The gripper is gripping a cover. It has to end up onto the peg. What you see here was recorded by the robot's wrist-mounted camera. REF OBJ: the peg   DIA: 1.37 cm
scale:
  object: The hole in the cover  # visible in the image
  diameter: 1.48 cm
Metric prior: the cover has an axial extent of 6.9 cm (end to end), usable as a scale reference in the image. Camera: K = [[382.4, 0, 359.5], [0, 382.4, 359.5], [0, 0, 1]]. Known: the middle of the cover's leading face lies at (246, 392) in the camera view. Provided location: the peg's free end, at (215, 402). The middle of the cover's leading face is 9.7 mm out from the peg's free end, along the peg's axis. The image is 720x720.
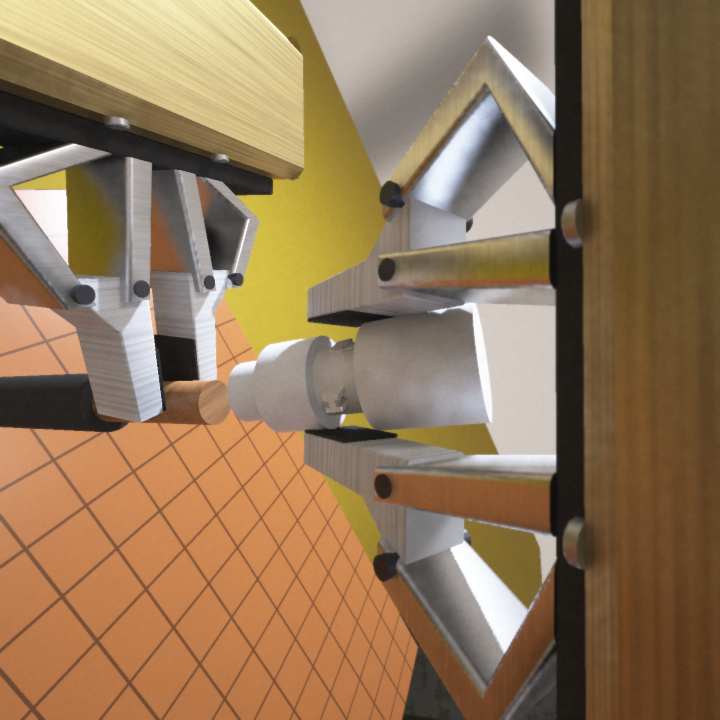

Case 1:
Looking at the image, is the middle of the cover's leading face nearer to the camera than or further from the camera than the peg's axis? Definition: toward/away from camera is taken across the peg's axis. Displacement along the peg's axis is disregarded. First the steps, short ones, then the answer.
Leading end at (246, 392), peg at (215, 402)
Gap along the axis ≈ 9.7 mm
Pushed straight on, it lands at (221, 392)
Its miss has a component of 5.6 px further from the camera
Scale that way ≈ 2.33 px/mm
Offset = 5.6 / 2.33 = 2.4 mm
Answer: further
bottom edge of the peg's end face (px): (215, 425)
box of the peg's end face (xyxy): [198, 380, 231, 424]
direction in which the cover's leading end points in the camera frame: [-0.92, 0.14, 0.37]
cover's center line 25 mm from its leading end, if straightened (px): (319, 391)
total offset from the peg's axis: 3.9 mm
